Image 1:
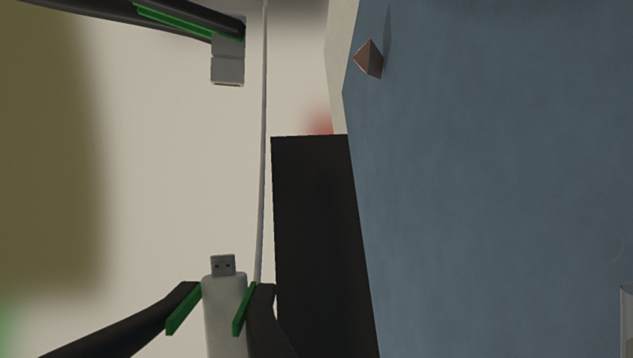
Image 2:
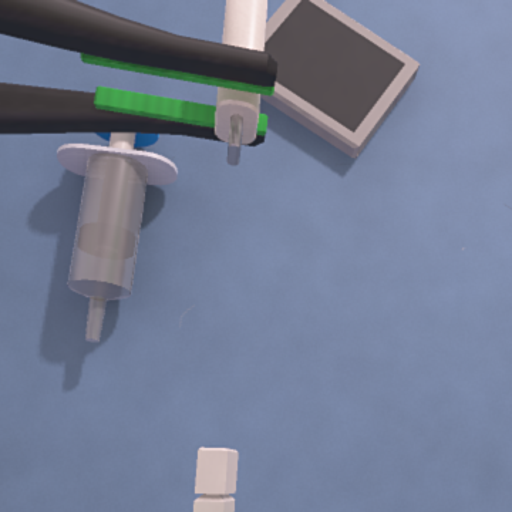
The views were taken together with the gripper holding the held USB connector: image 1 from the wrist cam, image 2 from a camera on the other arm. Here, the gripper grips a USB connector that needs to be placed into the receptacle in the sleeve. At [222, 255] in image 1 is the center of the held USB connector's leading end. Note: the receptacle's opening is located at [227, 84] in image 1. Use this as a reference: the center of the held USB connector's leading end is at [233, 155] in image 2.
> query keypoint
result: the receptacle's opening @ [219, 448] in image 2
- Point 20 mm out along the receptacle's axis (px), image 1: [225, 143]
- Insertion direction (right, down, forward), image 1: [0.03, -1.00, -0.02]
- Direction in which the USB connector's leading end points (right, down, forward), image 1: [-0.07, -1.00, -0.03]
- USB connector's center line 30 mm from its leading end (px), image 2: [244, 30]
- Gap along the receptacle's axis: 58 mm
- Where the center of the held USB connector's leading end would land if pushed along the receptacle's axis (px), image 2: [211, 448]
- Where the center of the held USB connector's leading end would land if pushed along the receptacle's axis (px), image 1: [227, 83]
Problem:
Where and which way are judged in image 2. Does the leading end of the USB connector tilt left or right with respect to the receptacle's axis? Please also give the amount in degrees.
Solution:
0°
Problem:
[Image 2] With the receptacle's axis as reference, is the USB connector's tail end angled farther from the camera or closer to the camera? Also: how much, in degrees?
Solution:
Farther, 6°
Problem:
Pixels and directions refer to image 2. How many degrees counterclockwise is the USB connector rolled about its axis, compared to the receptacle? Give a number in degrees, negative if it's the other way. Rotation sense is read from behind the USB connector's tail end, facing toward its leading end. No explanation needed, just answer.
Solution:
+12
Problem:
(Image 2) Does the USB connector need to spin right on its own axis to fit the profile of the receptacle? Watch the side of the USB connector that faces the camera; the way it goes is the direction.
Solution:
No
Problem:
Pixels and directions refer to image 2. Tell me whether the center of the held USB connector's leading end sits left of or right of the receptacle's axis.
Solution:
Left
